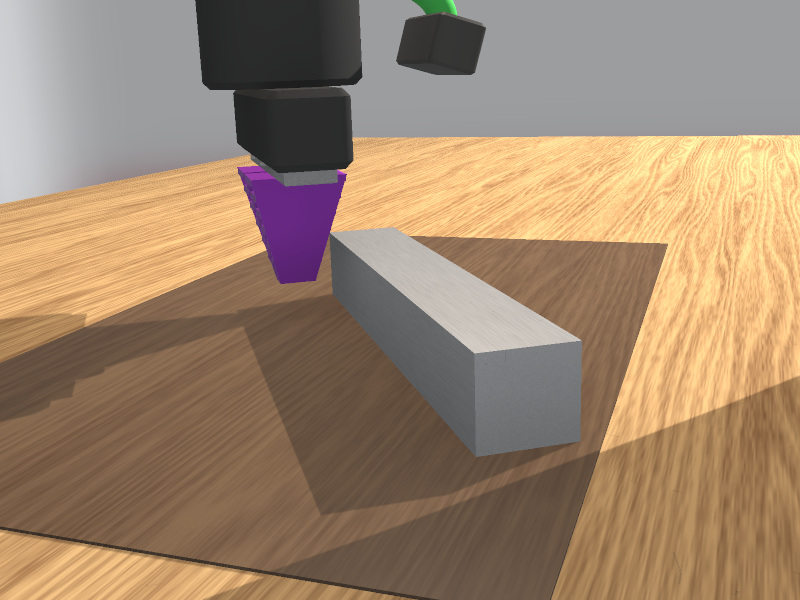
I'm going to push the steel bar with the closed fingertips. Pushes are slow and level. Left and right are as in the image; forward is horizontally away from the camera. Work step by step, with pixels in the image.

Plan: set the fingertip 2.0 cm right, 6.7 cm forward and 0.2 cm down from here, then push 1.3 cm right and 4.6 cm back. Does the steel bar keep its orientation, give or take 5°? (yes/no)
Center of mass: (423, 310)
Path: (346, 253) to (366, 271)
The line of the push goes through the center of mass.
That leaves almost no lever to turn it.
Answer: yes
